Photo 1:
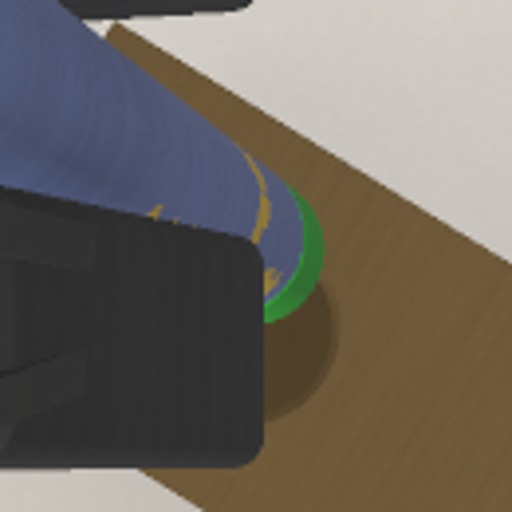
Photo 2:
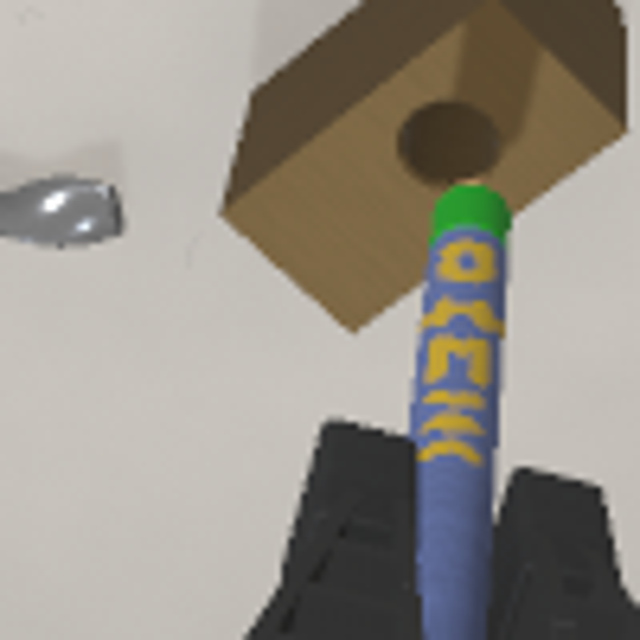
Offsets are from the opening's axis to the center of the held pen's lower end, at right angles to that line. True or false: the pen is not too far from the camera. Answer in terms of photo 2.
False

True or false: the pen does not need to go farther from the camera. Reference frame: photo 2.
True

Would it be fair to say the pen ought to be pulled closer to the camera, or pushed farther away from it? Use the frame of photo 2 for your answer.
pulled

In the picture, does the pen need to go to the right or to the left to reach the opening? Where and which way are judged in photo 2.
It needs to go to the left.
